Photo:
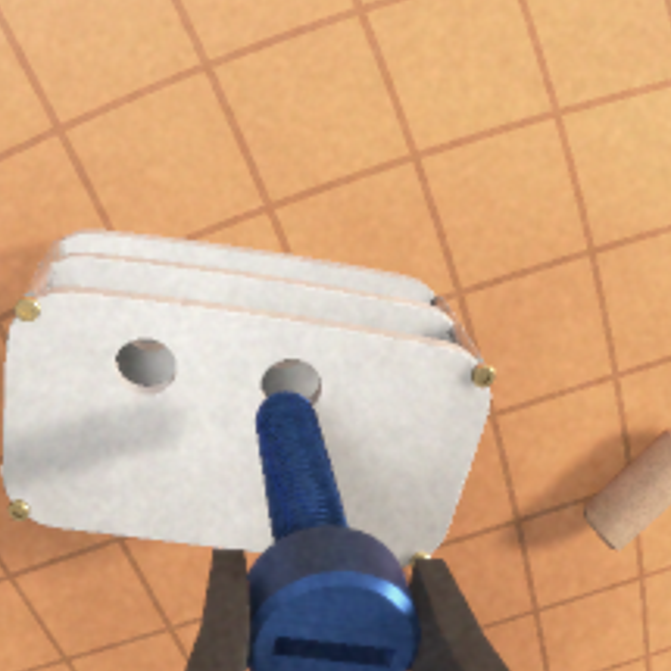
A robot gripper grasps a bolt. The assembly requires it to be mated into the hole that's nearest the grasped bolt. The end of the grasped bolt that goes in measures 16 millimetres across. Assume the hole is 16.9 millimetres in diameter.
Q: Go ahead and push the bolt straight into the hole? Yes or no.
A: No. Tilt the bolt's back end 3° away from the viewer, pivoting on its tip. Move the bolt 3 mm to the right and 1 mm toward the viewer. Then push it straight in.
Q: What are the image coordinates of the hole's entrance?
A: [291, 387]
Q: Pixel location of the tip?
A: [285, 418]
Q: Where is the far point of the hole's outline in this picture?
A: [295, 414]
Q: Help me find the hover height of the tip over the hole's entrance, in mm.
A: 16
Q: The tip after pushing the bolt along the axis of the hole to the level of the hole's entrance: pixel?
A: [281, 391]
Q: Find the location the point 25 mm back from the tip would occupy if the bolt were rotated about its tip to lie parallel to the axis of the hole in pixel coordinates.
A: [293, 468]
